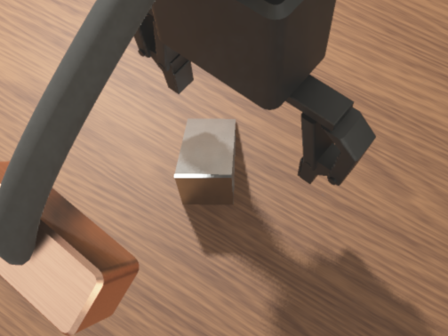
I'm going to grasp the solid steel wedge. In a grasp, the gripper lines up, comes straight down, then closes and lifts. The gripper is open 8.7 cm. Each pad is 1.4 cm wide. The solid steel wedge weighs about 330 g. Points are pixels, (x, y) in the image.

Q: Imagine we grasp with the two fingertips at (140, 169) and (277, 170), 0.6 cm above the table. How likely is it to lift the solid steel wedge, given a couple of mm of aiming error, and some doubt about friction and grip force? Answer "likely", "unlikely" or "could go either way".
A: likely
